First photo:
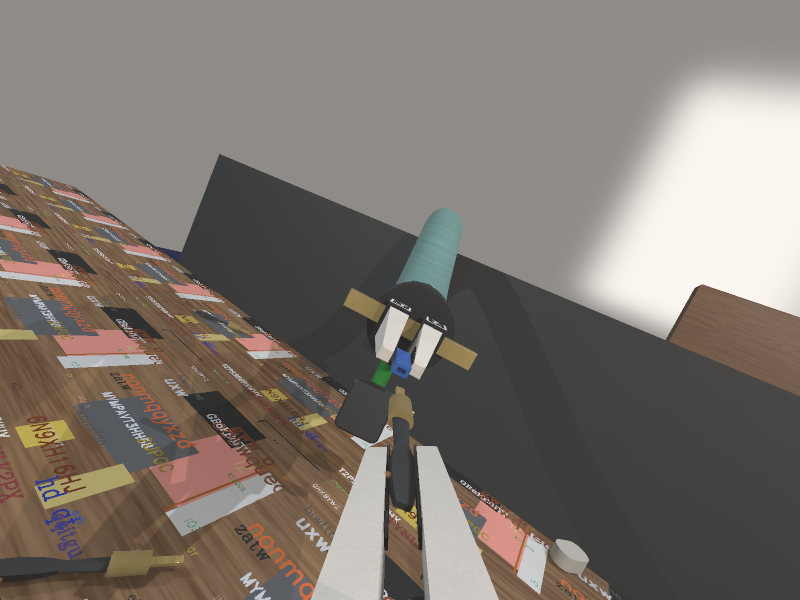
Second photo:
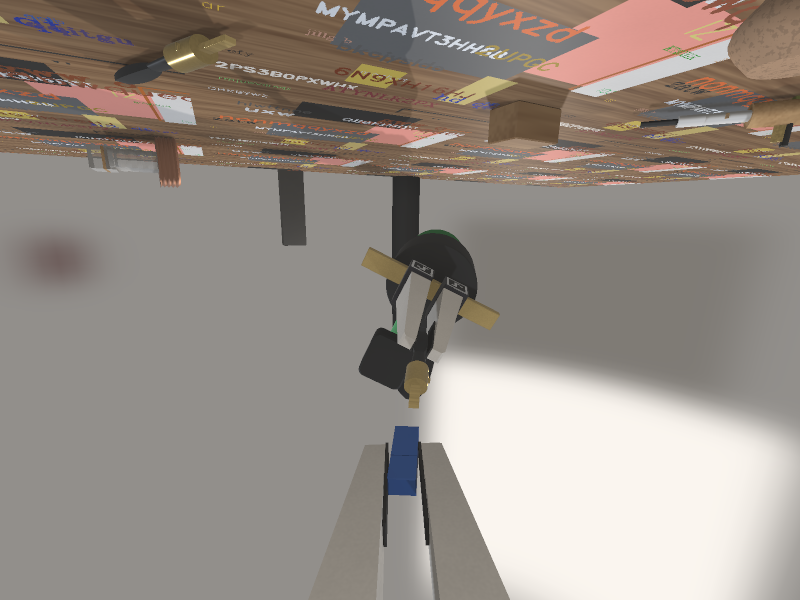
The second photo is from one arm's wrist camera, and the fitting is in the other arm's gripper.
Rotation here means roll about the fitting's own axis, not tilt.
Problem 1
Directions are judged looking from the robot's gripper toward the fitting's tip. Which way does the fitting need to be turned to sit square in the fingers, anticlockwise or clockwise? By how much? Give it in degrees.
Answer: anticlockwise, 24.4°
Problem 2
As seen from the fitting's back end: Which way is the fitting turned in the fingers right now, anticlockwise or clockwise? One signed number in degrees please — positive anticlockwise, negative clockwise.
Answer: -24.4
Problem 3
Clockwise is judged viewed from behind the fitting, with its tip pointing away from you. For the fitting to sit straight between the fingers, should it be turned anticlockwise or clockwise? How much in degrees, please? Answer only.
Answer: anticlockwise, 24.4°
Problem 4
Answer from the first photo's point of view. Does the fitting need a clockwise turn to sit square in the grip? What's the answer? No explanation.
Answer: no
